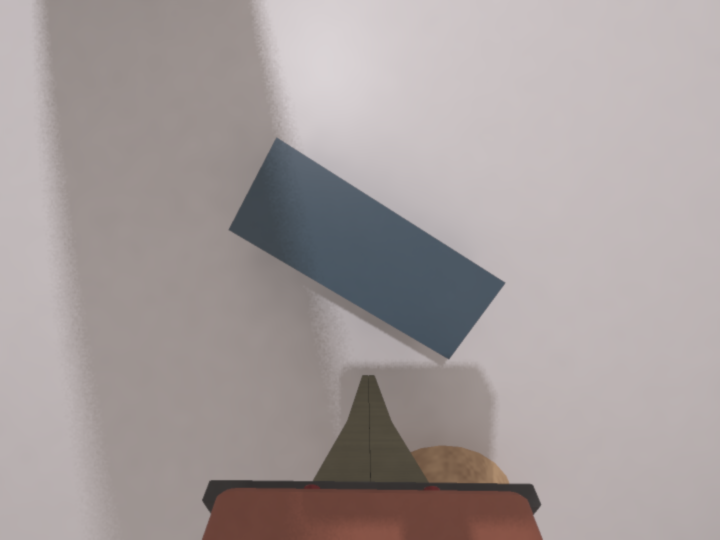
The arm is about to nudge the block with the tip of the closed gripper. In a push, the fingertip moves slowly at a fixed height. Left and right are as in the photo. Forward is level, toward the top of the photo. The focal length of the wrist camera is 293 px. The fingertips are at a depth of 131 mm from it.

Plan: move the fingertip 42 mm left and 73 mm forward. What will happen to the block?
It slides, and turns clockwise by about 10° (seen from above).

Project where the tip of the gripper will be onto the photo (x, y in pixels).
(262, 211)

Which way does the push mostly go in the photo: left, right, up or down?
up

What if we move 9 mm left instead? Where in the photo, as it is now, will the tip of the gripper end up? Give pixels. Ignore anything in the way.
(348, 378)

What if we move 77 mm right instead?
(542, 379)

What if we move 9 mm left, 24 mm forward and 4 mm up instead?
(347, 332)

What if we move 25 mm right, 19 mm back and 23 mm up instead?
(434, 459)

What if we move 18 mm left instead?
(328, 378)
